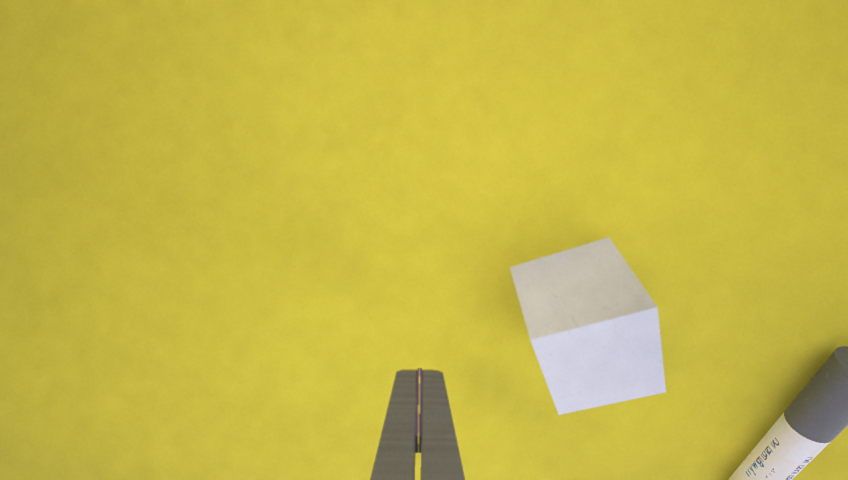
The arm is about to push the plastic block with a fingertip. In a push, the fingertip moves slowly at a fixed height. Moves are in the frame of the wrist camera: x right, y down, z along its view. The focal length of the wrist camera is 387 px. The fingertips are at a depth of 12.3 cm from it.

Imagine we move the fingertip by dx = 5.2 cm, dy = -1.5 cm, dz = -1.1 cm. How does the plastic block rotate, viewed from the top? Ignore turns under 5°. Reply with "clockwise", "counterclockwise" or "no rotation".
clockwise
